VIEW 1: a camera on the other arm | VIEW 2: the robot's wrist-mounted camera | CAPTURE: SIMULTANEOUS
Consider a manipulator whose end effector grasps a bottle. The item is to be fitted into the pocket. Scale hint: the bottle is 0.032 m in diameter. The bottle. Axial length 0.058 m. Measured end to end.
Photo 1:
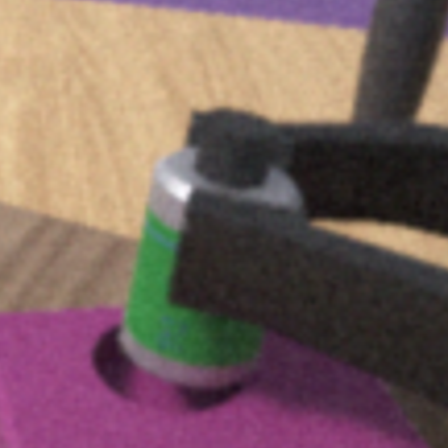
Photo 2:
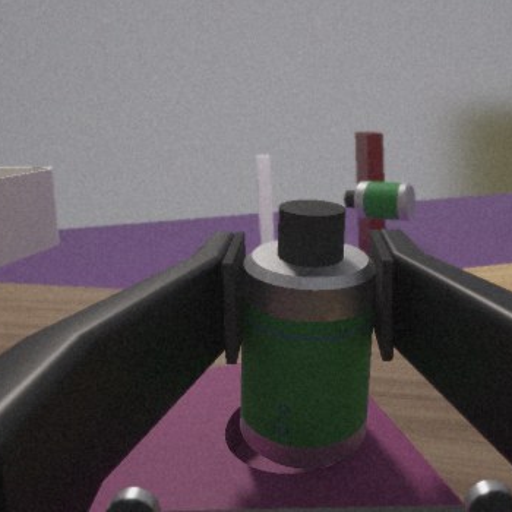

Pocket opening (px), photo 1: (170, 362)
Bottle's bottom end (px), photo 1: (187, 353)
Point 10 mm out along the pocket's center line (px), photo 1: (176, 327)
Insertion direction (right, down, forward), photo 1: [-0.18, 0.81, 0.55]
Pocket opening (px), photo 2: (294, 424)
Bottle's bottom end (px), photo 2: (303, 428)
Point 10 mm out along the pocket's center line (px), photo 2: (292, 388)
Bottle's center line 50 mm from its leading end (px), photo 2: (311, 239)
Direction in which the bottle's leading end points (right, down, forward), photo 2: [-0.04, 0.99, 0.15]
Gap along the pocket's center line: 1.4 mm
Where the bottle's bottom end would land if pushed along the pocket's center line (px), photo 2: (303, 433)
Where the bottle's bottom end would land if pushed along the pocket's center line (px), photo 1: (187, 358)
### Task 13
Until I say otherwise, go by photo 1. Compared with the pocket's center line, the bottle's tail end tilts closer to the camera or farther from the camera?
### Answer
Farther
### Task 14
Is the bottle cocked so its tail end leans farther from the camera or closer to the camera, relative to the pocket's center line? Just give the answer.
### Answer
Farther
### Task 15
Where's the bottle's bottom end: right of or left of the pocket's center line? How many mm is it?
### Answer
Right, 3.6 mm
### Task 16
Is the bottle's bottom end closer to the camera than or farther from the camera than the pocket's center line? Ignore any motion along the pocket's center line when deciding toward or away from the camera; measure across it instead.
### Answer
Farther
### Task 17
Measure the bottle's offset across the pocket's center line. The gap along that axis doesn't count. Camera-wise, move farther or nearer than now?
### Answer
Nearer
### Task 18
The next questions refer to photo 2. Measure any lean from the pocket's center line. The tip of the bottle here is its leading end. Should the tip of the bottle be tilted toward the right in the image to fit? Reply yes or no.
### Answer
yes
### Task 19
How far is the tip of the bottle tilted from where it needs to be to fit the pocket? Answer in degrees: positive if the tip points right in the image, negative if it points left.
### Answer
-4.6°
